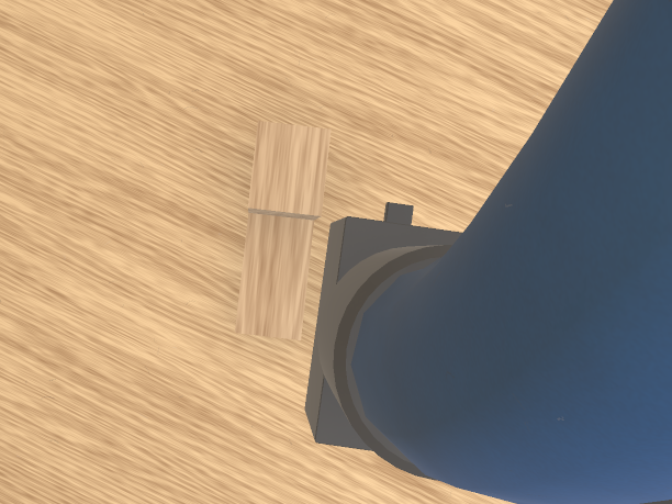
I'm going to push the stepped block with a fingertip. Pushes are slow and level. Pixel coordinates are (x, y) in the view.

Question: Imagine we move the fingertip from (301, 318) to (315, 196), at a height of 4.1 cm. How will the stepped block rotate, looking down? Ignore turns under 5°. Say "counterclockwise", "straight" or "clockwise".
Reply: counterclockwise

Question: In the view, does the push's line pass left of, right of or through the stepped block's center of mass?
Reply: Right of it

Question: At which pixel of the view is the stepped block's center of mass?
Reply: (283, 200)

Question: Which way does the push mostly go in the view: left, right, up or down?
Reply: up
